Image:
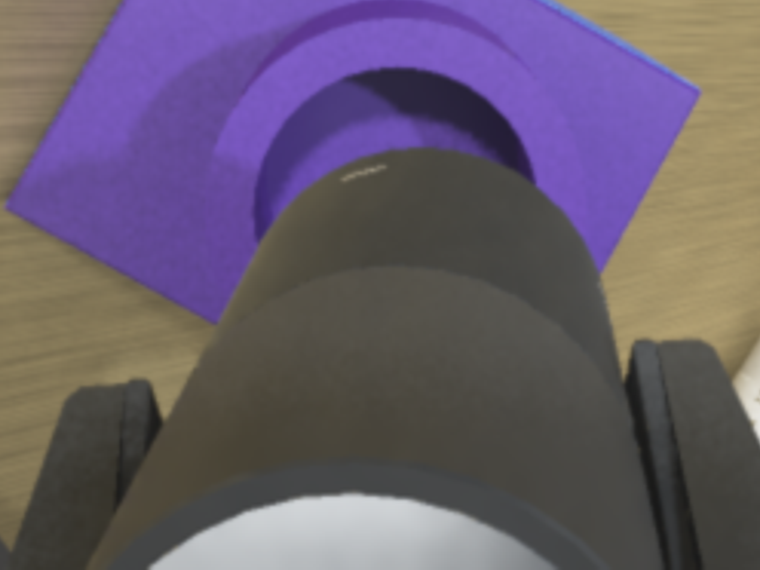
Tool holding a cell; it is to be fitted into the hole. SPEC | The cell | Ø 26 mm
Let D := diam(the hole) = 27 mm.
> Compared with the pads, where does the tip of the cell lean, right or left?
Right
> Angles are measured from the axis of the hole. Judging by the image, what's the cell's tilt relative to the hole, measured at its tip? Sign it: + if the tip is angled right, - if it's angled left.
5°
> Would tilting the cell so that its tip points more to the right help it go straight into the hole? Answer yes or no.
no
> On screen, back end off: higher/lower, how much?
Lower, 3°
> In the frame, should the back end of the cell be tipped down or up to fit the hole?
up
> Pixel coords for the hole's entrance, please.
(396, 209)
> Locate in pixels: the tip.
(423, 328)
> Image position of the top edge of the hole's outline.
(396, 66)
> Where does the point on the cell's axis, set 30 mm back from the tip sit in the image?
(394, 538)
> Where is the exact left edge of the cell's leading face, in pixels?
(240, 325)
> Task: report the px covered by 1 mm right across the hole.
10.6
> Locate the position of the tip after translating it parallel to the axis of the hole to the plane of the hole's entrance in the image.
(408, 211)
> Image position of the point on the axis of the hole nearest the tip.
(407, 325)
